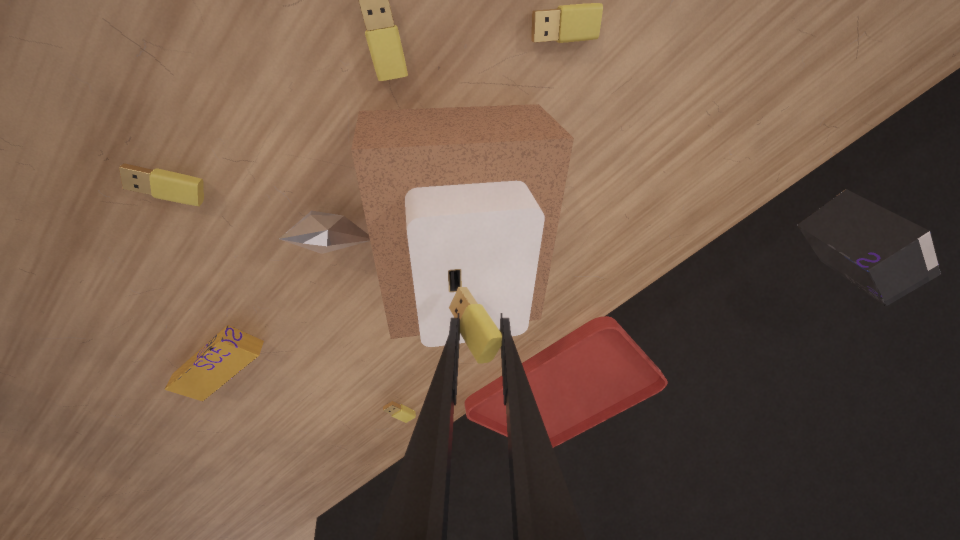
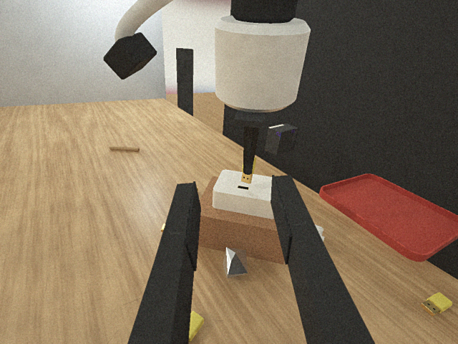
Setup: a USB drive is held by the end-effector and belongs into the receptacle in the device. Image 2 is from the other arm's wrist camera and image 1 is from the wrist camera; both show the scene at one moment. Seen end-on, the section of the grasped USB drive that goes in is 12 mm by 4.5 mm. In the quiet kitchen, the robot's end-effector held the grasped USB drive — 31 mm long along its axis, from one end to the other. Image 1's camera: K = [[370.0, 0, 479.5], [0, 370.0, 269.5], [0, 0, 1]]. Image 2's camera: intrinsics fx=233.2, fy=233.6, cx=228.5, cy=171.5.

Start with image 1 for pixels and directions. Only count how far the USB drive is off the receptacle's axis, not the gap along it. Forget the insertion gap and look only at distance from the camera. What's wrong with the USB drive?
Too far from the camera.
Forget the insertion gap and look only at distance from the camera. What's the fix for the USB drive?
Move it toward the camera.
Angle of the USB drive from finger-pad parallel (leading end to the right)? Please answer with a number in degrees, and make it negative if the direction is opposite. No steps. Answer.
-26.4
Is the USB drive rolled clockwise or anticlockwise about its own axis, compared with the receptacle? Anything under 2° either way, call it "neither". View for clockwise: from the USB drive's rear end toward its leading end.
Clockwise
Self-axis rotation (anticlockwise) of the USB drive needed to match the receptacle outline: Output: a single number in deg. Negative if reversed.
24.8
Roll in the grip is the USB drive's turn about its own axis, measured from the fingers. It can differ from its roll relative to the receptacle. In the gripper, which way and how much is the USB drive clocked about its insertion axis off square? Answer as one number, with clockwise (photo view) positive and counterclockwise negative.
26.5°
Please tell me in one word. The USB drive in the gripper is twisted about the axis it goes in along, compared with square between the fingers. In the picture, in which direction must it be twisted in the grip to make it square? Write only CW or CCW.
CCW
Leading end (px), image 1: [457, 297]
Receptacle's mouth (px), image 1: [455, 280]
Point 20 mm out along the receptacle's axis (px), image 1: [461, 313]
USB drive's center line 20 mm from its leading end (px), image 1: [477, 329]
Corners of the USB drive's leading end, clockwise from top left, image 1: [458, 286], [467, 286], [456, 307], [448, 307]
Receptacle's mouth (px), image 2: [243, 187]
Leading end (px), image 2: [246, 182]
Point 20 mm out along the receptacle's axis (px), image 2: [245, 173]
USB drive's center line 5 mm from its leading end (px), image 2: [246, 178]
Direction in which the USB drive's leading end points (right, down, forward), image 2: [-0.15, 0.96, 0.23]
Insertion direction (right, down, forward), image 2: [-0.08, 0.87, 0.48]
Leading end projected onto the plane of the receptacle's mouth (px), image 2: [245, 188]
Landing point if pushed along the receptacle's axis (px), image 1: [455, 285]
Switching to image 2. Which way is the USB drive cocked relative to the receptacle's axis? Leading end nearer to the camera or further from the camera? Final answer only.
Nearer
